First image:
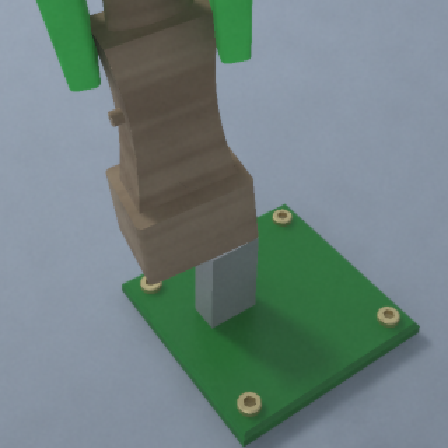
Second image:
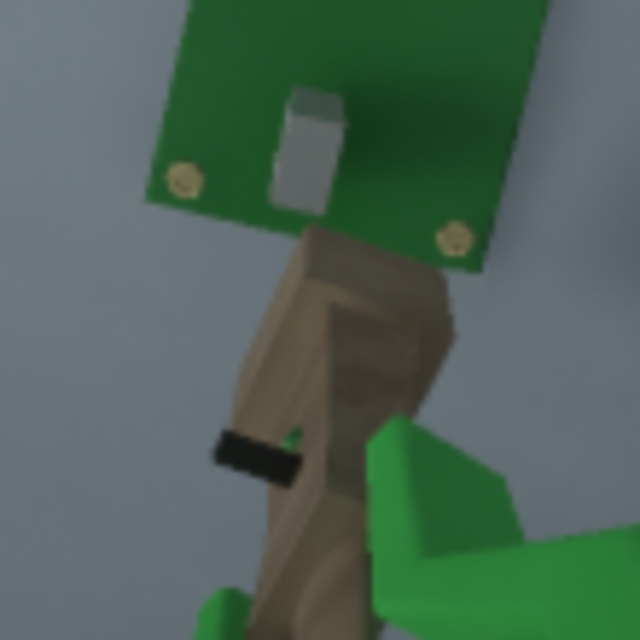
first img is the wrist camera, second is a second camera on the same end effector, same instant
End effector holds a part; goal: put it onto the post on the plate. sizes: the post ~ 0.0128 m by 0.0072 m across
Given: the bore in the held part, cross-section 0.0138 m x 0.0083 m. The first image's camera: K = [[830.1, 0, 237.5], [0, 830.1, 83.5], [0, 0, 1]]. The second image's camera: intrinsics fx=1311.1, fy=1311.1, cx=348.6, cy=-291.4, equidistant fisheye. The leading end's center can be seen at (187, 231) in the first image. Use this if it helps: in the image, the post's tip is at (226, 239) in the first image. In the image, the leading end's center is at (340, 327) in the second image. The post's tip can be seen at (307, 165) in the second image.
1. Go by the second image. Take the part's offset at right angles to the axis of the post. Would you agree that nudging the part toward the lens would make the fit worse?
No
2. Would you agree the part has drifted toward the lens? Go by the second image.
No
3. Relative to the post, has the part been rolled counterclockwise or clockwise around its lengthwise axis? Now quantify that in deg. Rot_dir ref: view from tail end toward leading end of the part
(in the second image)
9 degrees clockwise
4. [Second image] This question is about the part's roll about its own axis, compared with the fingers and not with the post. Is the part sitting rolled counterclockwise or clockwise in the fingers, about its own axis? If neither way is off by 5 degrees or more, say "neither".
counterclockwise
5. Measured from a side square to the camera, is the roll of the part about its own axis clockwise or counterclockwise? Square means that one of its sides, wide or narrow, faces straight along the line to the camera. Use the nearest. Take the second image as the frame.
clockwise
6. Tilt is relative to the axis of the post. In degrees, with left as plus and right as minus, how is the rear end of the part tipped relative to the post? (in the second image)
+2°
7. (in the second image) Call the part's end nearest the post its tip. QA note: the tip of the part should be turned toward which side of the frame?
Left
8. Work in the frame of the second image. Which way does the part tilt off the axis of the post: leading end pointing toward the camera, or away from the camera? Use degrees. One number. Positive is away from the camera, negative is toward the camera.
-7
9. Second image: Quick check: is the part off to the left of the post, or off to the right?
It's off to the right.
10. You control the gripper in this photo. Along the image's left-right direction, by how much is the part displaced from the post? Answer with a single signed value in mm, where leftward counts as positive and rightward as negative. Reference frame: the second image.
-3.3 mm
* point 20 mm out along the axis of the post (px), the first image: (228, 173)
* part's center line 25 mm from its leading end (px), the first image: (172, 140)
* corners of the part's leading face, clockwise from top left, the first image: (117, 225), (220, 182), (260, 238), (150, 287)
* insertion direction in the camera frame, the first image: [-0.02, 0.82, 0.57]
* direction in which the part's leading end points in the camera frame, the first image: [0.08, 0.78, 0.62]
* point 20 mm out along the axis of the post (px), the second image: (307, 203)
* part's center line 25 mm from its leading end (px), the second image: (339, 432)
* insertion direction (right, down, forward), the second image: [-0.03, 0.12, 0.99]
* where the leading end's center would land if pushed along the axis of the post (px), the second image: (337, 283)
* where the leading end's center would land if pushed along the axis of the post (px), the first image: (188, 290)
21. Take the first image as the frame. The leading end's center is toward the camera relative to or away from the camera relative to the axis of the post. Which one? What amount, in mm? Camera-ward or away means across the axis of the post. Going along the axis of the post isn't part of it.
14.9 mm toward
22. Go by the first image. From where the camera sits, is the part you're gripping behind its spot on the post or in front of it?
In front
